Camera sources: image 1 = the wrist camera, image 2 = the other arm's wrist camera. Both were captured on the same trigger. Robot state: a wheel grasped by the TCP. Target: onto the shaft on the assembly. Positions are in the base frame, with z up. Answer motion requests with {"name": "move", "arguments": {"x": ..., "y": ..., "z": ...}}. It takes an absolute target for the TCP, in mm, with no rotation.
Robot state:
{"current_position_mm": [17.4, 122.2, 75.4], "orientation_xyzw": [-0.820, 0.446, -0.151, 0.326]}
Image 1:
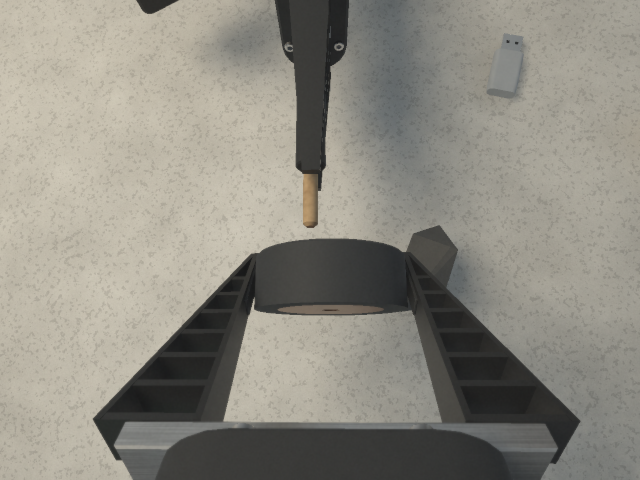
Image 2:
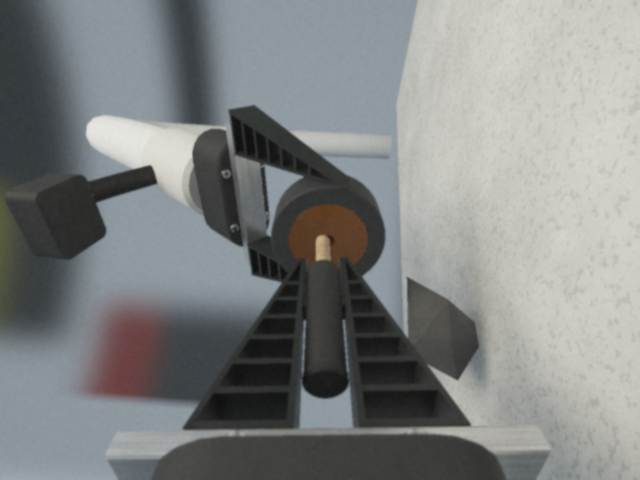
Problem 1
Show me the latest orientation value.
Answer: [-0.820, 0.446, -0.151, 0.326]
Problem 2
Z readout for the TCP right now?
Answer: 75.4 mm
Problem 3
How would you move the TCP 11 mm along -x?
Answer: {"name": "move", "arguments": {"x": 6.4, "y": 122.2, "z": 75.4}}
